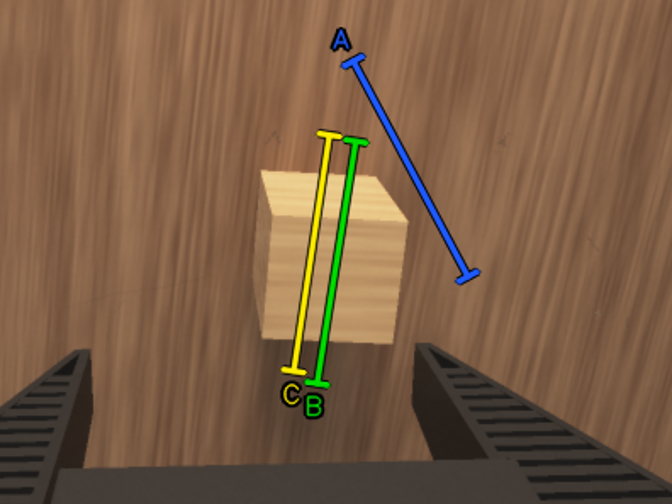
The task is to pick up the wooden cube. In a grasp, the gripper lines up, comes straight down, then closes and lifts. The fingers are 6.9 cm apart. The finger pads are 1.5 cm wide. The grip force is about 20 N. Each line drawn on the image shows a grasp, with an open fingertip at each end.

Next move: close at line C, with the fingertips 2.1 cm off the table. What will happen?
It's held firmly, and lifts cleanly.
